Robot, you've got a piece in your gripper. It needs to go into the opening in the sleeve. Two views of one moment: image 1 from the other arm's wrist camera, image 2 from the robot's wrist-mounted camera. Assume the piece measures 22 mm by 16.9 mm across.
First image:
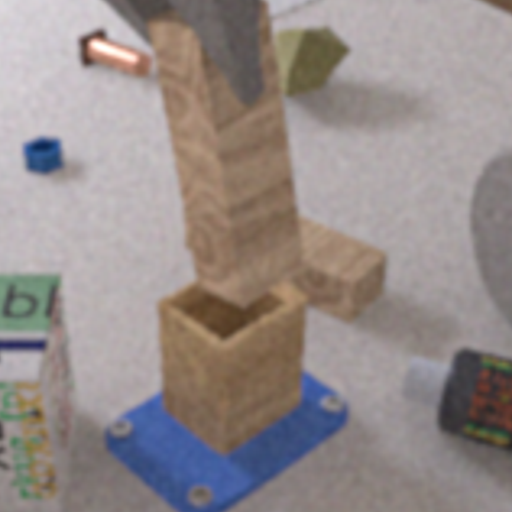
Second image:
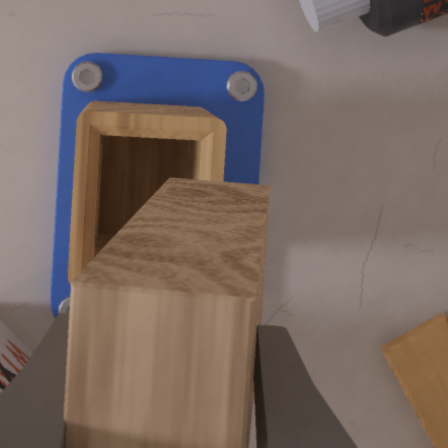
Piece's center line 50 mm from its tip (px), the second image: (181, 338)

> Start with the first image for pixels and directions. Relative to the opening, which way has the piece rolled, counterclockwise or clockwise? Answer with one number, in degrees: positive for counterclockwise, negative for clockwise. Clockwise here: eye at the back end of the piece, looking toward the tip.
0
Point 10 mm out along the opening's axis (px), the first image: (232, 270)
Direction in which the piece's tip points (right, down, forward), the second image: [0.11, -0.04, 0.99]
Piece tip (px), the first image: (251, 278)
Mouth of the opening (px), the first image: (232, 300)
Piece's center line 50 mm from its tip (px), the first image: (222, 94)

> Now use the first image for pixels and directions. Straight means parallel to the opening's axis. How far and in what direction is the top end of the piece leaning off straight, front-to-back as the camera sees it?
7° away from the camera

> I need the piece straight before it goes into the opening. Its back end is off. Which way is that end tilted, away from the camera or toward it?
Away from the camera.
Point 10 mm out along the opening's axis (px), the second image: (148, 212)
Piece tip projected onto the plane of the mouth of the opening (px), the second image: (207, 228)
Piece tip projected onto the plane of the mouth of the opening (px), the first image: (250, 326)

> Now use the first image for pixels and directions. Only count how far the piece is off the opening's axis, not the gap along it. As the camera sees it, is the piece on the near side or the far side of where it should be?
the near side

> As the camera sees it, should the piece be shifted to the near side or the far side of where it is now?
the far side
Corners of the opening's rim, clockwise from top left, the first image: (177, 303), (240, 267), (287, 297), (224, 335)

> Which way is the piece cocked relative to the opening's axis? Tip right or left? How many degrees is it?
Right, 8 degrees

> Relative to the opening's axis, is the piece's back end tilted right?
No
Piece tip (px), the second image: (215, 246)
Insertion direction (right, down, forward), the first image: [0.10, 0.76, 0.64]
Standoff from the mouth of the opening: 15.8 mm

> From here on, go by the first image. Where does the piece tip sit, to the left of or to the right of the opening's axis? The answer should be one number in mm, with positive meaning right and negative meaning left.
4.9
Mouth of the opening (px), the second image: (147, 203)
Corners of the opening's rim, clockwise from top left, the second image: (100, 135), (201, 141), (194, 269), (92, 265)

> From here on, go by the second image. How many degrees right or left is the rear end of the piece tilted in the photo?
10° left.
